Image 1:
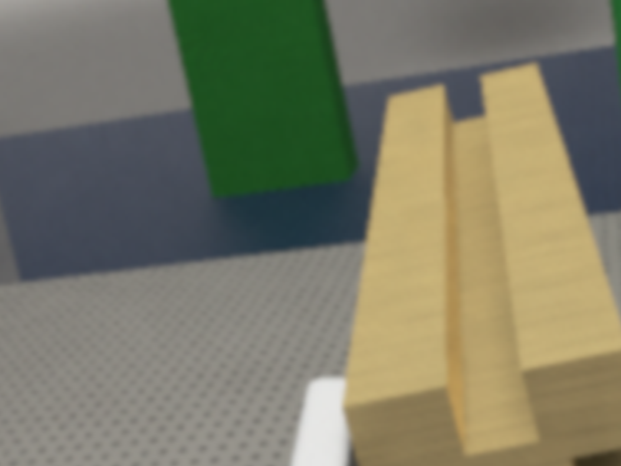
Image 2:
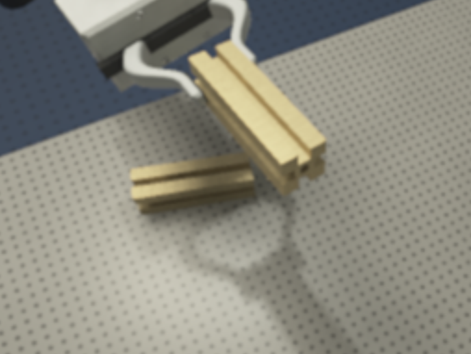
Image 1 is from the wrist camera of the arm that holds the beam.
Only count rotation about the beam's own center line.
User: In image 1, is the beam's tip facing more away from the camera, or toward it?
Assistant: away
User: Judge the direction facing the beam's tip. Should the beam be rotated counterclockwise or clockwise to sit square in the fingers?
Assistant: counterclockwise
